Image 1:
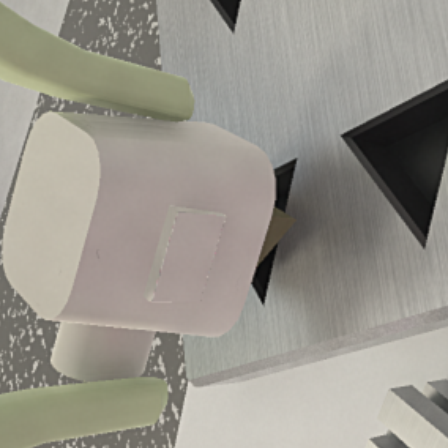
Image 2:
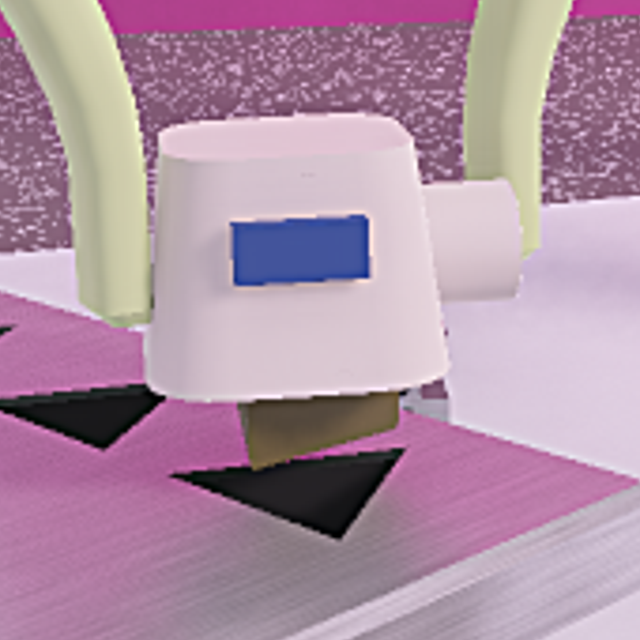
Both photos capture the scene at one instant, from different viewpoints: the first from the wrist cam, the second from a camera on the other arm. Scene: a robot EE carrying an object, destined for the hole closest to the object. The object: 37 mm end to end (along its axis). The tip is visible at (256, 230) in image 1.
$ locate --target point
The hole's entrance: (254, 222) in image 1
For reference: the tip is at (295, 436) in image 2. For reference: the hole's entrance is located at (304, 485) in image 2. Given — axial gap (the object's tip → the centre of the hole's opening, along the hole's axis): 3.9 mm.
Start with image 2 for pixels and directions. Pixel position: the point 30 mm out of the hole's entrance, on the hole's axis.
(294, 237)
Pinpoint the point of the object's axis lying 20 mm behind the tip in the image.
(289, 276)
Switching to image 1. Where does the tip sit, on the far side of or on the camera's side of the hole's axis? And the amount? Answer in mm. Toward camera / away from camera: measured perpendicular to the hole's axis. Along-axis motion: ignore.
6.2 mm to the camera's side
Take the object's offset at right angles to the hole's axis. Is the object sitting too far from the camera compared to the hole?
No
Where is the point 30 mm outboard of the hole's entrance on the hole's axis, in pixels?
(102, 207)
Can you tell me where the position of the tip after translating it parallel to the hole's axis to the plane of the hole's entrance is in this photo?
(272, 231)
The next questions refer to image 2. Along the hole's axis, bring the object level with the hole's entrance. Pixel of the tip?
(296, 466)
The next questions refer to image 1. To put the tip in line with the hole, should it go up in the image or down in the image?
up
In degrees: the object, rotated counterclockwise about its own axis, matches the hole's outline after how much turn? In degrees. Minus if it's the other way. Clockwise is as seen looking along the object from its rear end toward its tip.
37
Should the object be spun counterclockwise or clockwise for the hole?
Counterclockwise
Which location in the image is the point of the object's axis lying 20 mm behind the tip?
(155, 221)
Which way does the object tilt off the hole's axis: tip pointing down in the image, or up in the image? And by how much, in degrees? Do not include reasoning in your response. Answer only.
0 degrees
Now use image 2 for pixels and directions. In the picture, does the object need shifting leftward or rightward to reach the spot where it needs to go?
It needs shifting rightward.
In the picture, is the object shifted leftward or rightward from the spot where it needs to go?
It's shifted leftward.
